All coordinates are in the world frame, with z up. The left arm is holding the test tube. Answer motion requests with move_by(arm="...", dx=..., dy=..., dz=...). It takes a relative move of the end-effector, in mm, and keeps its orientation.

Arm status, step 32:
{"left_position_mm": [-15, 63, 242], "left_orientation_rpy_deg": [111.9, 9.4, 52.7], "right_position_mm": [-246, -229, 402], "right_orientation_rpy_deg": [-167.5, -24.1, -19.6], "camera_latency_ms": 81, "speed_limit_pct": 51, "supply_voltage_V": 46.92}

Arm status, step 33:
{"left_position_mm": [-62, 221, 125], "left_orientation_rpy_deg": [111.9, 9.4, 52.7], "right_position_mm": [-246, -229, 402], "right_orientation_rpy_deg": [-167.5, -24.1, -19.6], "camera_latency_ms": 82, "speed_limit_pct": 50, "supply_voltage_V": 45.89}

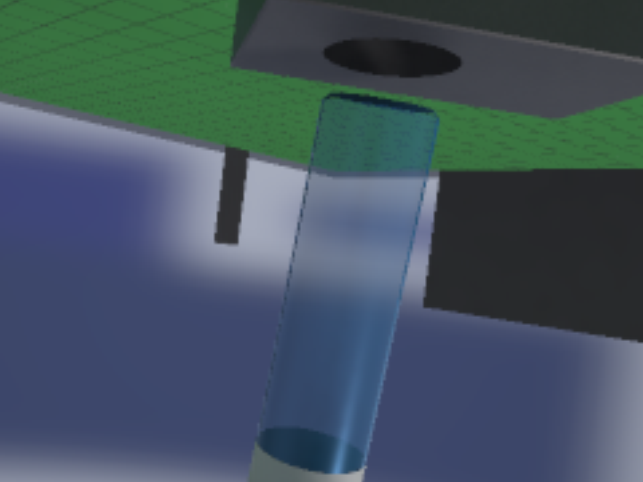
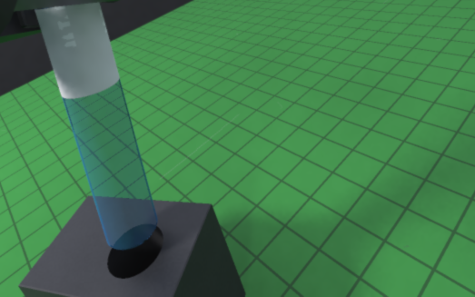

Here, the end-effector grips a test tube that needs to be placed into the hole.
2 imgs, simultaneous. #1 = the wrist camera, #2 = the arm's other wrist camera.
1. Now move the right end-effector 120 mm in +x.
move_by(arm="right", dx=120, dy=0, dz=0)
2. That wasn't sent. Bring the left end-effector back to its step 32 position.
move_by(arm="left", dx=47, dy=-158, dz=117)
